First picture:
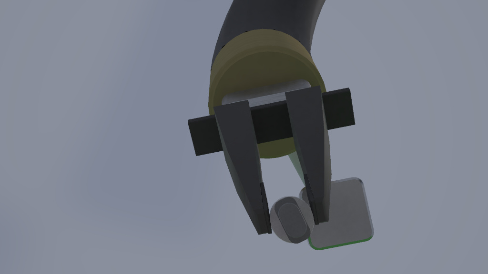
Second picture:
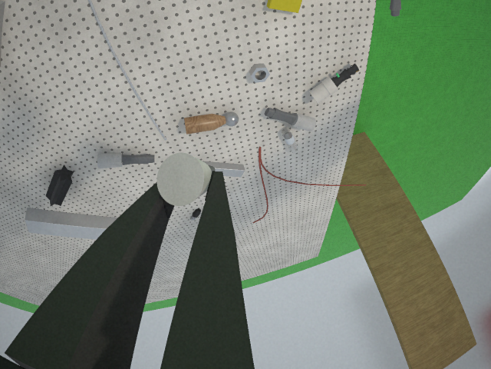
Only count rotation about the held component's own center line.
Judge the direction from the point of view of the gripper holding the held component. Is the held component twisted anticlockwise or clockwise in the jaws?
clockwise
